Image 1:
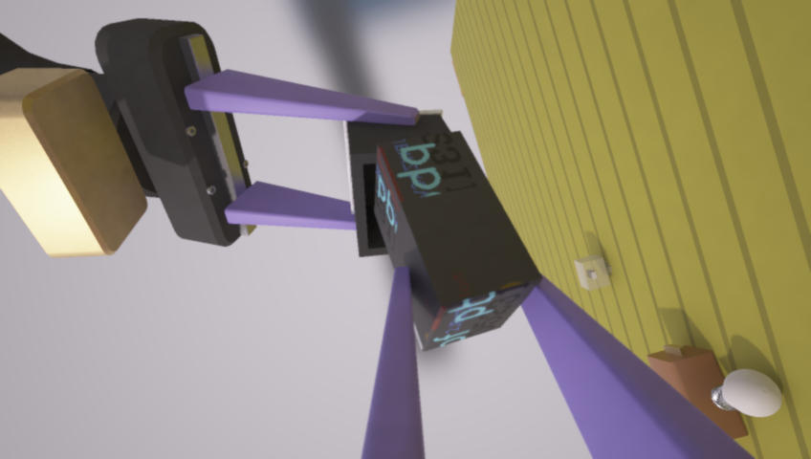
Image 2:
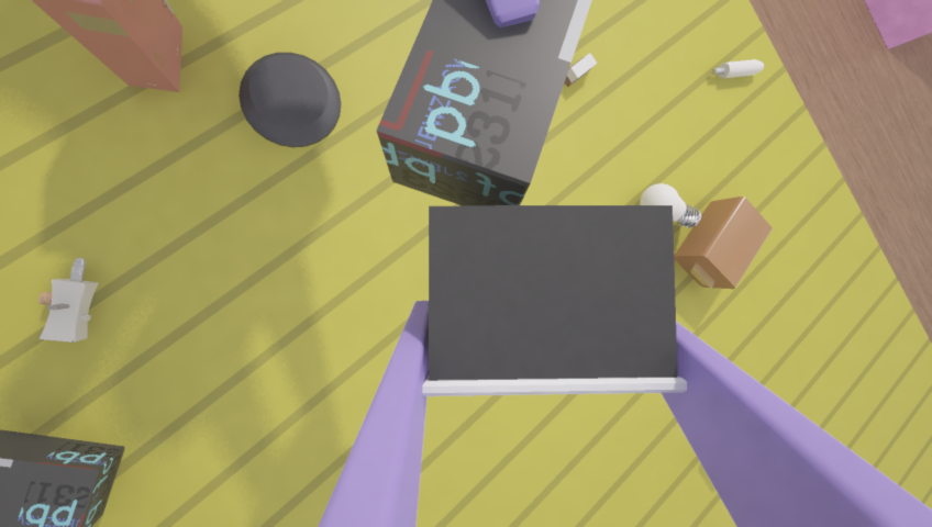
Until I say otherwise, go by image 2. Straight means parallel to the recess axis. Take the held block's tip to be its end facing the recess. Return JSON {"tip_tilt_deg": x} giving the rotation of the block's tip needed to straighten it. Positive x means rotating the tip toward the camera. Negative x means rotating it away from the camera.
{"tip_tilt_deg": -11.4}

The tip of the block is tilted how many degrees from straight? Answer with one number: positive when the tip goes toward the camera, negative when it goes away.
+11.4°

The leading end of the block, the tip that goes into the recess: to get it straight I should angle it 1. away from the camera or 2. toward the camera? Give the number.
1

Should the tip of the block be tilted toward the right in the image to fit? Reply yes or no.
yes

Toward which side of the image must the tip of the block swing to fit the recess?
Right

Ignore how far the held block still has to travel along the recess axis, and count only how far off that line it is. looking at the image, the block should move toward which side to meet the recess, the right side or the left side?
the right side
